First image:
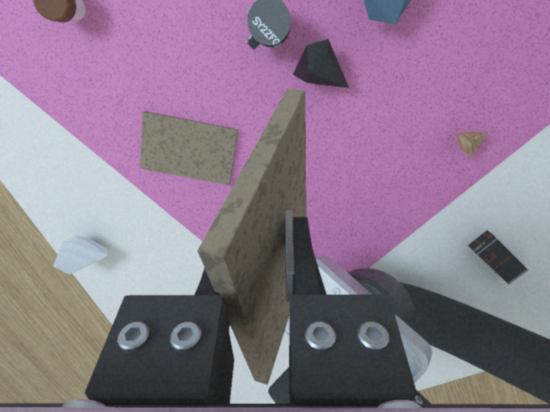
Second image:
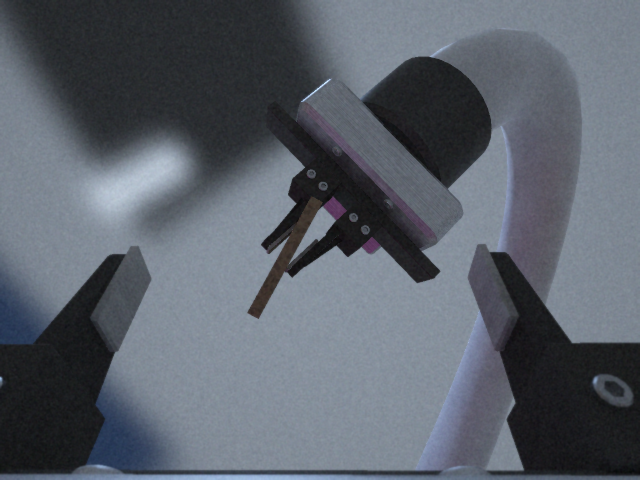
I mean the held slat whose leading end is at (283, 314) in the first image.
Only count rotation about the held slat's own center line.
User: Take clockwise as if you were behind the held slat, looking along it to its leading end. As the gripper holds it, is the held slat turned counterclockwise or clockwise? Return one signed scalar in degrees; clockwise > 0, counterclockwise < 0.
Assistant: +18

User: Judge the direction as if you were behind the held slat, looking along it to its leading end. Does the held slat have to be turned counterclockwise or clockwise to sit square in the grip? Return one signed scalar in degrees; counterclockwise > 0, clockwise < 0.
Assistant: +18

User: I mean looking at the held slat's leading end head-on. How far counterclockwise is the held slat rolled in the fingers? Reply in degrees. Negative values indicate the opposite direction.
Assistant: +18
